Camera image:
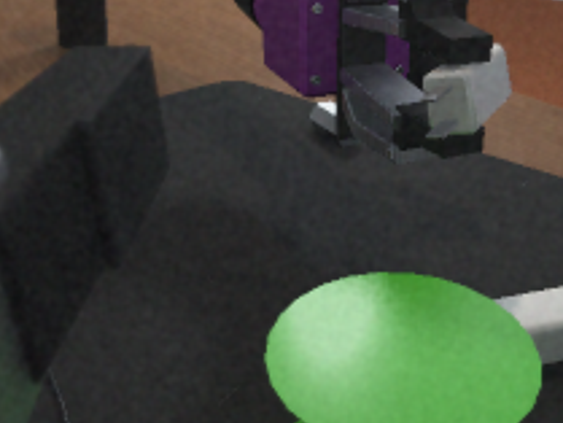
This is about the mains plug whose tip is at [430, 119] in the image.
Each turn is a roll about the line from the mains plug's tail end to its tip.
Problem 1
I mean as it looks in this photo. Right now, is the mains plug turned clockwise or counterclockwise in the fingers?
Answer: Counterclockwise

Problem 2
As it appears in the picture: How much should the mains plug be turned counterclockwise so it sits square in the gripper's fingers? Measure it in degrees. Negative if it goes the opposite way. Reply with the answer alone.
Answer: -15

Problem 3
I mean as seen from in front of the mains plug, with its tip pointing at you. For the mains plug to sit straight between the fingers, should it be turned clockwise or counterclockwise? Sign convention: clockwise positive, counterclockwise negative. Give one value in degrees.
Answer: 15

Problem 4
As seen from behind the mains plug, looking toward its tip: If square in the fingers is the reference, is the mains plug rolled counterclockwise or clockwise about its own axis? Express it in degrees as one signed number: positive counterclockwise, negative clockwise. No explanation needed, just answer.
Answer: -15
